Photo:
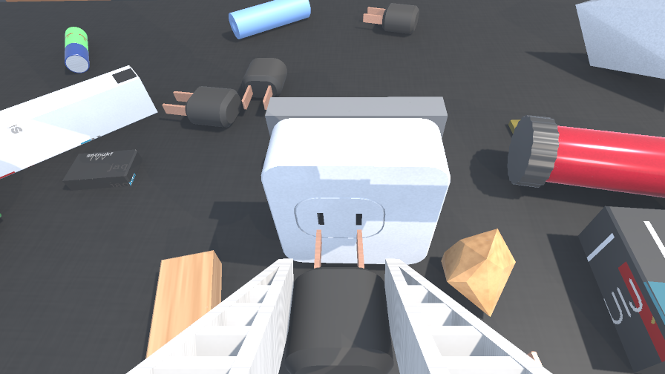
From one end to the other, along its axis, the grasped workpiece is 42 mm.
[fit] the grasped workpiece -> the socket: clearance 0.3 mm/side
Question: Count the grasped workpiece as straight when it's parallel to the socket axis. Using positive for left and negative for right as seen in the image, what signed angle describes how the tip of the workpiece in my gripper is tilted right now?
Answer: 2°
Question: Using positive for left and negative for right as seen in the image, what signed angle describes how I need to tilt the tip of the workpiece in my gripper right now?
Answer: -2°
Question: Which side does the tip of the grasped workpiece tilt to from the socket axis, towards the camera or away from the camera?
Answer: Away
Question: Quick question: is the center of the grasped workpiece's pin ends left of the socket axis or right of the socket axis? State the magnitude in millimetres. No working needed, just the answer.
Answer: 0.0 mm
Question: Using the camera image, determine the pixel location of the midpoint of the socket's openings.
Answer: (339, 219)
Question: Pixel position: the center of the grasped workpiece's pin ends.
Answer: (339, 235)
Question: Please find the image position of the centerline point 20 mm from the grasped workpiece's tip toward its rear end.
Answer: (339, 291)
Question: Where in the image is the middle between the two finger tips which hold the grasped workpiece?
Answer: (339, 282)
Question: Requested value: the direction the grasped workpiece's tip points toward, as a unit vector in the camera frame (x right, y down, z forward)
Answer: [0.00, -0.62, 0.78]
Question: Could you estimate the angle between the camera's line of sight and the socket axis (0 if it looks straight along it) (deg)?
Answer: 56
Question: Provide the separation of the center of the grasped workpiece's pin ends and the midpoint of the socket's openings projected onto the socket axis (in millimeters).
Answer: 6.3
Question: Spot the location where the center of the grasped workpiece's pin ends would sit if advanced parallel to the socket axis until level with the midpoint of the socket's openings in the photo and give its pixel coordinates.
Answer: (339, 219)
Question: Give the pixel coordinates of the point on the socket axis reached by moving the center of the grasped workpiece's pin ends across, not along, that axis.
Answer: (339, 235)
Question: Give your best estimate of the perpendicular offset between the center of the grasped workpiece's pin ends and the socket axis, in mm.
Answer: 0.1
